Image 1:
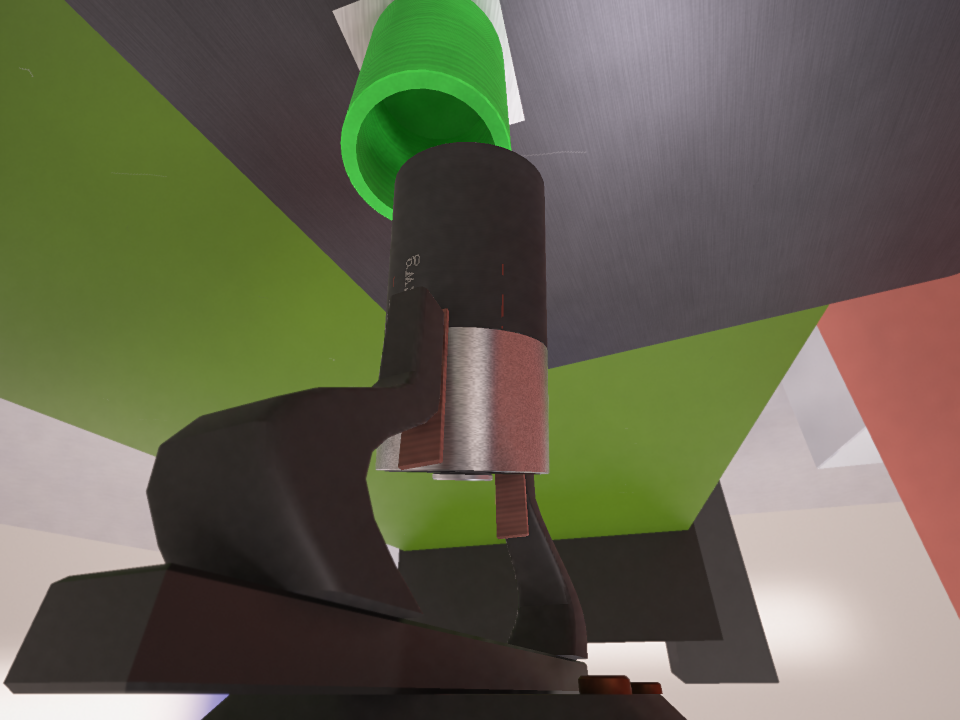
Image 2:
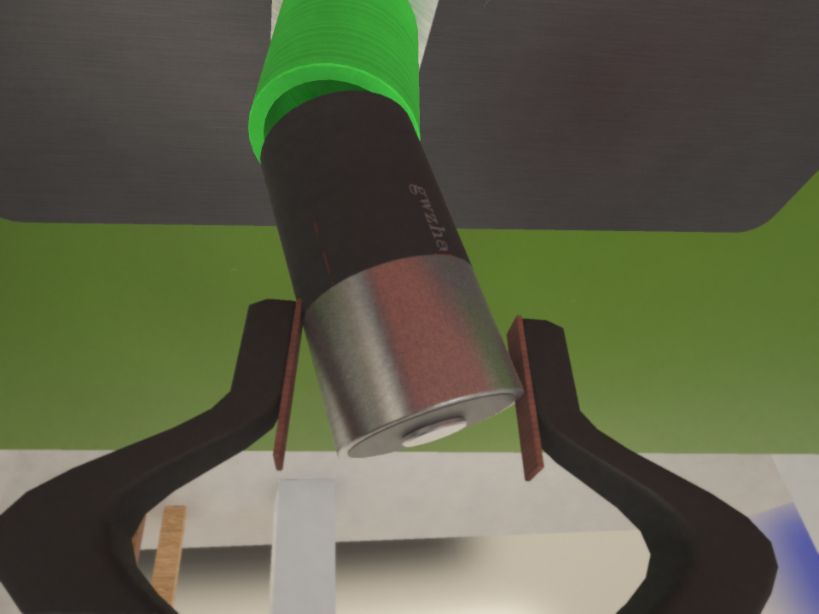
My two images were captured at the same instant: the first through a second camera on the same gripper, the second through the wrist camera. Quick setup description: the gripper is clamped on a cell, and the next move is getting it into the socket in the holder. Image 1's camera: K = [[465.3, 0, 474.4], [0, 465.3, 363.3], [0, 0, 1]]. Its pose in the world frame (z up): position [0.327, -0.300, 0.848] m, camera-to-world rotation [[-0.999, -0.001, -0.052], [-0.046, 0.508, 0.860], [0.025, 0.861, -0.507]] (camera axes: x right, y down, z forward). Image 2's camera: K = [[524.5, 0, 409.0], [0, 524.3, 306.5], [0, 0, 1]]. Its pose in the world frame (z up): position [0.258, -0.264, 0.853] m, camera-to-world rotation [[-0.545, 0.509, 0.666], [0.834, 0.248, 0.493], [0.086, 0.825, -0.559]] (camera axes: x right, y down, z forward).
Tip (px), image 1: (469, 192)
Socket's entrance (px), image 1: (427, 162)
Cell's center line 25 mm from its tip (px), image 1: (467, 297)
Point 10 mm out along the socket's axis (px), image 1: (424, 186)
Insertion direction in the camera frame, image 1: [0.00, -0.82, 0.58]
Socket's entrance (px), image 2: (335, 145)
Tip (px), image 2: (339, 151)
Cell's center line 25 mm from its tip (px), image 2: (372, 250)
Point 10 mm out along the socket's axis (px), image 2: (331, 172)
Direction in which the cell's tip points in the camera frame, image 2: [-0.31, -0.88, 0.37]
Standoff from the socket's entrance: 16 mm
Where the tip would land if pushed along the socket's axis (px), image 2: (344, 107)
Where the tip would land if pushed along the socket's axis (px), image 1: (470, 152)
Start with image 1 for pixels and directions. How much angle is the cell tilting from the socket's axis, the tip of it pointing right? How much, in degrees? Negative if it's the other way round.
-1.0
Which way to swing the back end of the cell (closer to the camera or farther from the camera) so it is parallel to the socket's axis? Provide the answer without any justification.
Closer
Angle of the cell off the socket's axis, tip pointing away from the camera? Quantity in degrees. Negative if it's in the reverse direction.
-21.8
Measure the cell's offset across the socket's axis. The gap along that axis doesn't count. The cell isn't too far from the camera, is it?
No, it isn't.
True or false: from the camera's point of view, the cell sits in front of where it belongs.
True
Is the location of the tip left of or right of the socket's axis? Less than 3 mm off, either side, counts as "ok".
Right
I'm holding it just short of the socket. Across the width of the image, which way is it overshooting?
To the right.
